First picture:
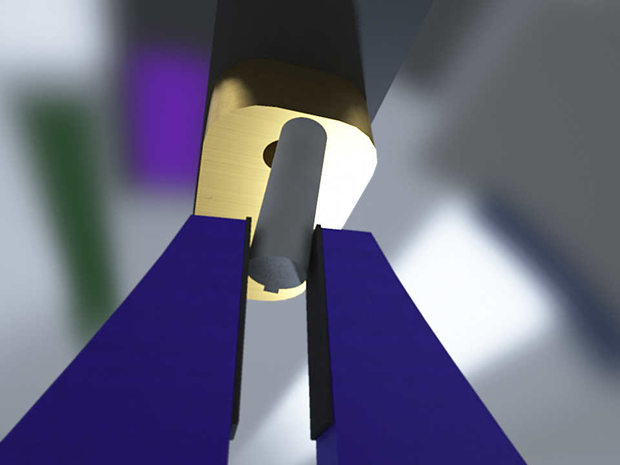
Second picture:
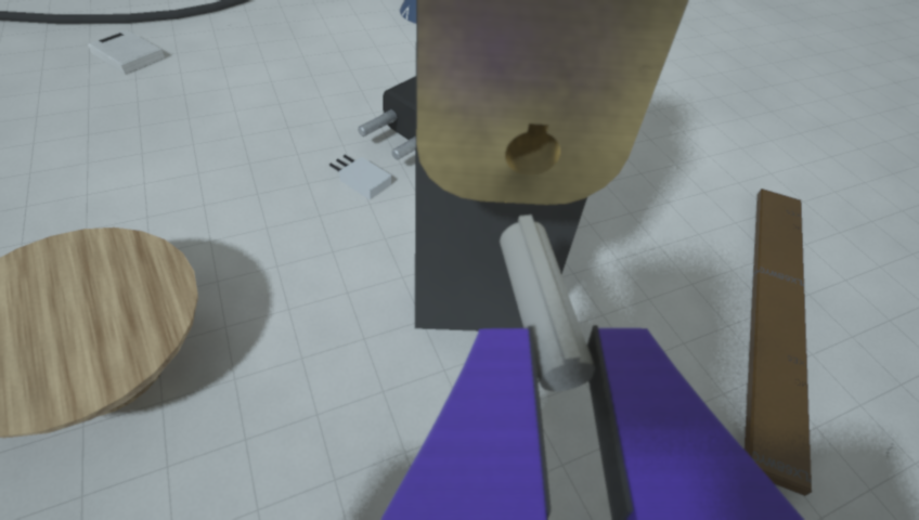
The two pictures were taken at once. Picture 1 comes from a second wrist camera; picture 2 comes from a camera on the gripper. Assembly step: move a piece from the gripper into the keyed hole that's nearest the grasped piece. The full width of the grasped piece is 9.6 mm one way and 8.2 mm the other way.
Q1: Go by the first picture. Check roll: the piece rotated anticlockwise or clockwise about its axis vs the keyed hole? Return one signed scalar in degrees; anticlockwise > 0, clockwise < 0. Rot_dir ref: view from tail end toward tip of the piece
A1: 5
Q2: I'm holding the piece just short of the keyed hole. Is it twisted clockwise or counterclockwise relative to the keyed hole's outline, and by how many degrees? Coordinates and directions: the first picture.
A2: Counterclockwise, 5 degrees.
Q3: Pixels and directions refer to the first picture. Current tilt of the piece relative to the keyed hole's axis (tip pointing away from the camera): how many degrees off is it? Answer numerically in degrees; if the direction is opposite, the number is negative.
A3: 1
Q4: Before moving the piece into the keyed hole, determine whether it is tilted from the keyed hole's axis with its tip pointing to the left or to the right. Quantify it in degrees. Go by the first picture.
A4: Right, 9°
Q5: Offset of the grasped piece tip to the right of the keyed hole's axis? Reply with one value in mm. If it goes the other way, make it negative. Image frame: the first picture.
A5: 3.6
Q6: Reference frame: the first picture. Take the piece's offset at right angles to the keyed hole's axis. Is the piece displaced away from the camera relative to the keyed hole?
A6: No
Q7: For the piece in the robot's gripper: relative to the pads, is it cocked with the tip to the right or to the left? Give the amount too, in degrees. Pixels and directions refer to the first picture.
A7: Right, 9°
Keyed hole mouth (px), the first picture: (285, 156)
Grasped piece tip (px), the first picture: (304, 136)
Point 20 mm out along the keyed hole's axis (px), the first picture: (285, 234)
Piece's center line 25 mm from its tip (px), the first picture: (279, 254)
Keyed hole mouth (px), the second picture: (532, 153)
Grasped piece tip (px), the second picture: (522, 237)
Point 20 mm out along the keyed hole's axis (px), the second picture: (544, 240)
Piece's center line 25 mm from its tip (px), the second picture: (561, 358)
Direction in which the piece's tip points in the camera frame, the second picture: [-0.16, -0.74, 0.65]
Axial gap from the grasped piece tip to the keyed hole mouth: 7.8 mm
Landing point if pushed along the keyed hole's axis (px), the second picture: (519, 207)
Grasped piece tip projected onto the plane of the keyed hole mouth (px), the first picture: (303, 108)
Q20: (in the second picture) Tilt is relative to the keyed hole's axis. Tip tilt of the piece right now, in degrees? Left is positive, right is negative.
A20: +9°
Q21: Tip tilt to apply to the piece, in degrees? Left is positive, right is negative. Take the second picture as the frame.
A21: -9°
